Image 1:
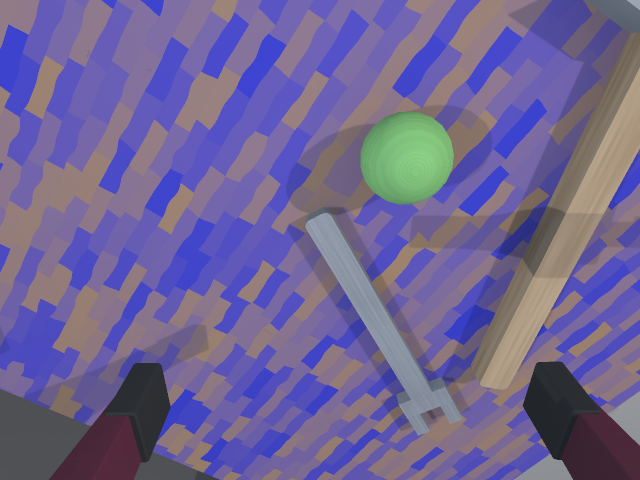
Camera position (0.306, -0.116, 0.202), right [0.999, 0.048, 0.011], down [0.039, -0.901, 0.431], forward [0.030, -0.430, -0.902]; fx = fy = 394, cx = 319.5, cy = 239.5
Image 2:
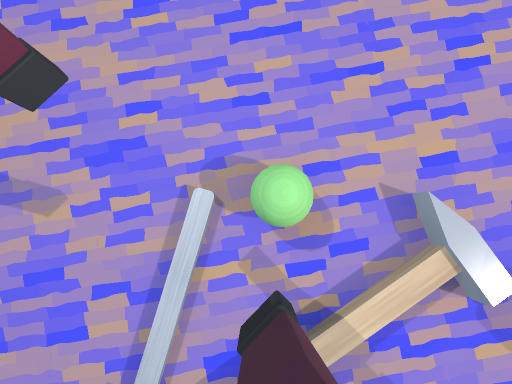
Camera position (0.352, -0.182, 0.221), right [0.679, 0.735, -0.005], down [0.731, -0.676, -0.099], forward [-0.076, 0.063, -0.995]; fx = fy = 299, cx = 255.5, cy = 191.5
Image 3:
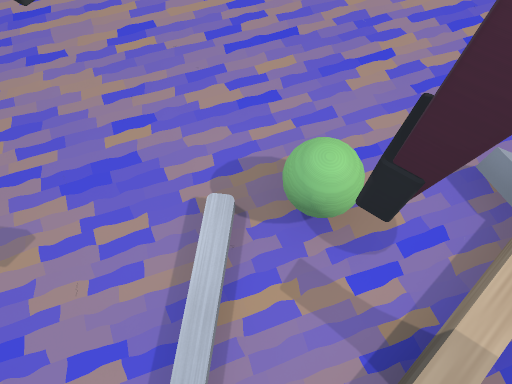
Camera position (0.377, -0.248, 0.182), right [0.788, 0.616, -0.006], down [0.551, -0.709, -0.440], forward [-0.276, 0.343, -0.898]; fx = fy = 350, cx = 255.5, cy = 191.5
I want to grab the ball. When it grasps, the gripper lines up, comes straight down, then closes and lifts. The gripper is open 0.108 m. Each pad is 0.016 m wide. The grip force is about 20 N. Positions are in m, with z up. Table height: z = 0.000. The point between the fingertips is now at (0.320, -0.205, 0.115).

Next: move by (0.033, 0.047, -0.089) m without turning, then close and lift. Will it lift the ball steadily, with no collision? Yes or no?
Yes

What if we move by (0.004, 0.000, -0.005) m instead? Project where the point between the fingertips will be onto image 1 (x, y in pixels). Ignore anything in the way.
(360, 372)

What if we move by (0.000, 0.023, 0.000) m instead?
(355, 324)

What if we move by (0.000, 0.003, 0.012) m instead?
(352, 412)

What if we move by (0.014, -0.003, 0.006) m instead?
(399, 411)

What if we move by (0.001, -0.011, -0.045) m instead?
(340, 321)

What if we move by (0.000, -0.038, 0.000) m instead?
(339, 468)

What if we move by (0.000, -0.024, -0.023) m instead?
(338, 384)

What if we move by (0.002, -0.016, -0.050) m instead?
(341, 325)
